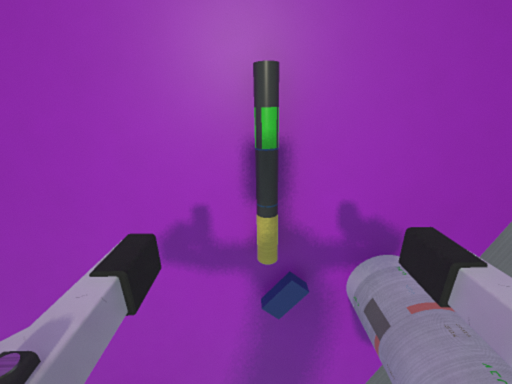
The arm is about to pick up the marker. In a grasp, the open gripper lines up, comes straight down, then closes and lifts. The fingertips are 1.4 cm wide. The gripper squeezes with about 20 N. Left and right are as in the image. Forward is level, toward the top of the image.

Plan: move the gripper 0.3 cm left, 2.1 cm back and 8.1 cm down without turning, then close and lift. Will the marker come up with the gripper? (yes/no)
yes

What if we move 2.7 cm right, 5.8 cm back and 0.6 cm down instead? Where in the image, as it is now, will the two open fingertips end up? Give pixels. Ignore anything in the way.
(234, 341) and (421, 336)

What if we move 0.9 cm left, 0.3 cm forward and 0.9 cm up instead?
(121, 259) and (392, 252)

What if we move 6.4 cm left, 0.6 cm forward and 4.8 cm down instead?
(76, 195) and (243, 191)

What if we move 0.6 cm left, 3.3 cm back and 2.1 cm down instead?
(171, 283) and (352, 278)

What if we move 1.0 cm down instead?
(168, 237) and (386, 232)

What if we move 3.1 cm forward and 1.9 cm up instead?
(115, 194) and (468, 187)

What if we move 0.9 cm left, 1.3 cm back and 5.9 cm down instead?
(182, 215) and (329, 211)
